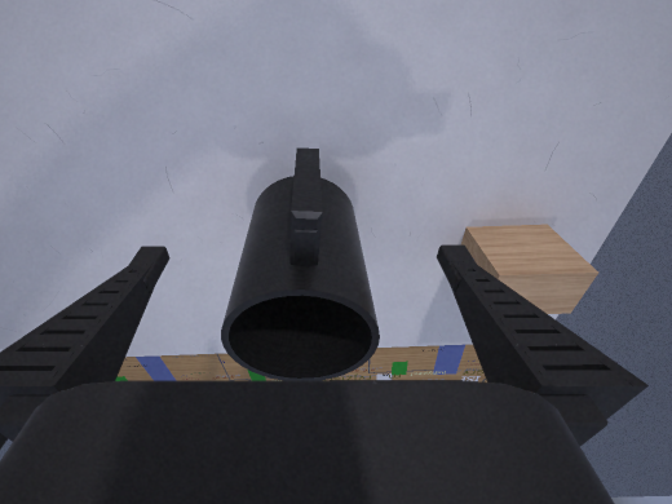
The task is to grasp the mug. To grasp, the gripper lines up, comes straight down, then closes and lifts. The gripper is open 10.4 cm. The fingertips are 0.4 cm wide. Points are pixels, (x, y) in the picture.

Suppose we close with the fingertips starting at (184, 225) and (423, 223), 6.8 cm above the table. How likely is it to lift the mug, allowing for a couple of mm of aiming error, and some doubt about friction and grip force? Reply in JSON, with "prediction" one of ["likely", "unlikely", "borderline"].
{"prediction": "likely"}
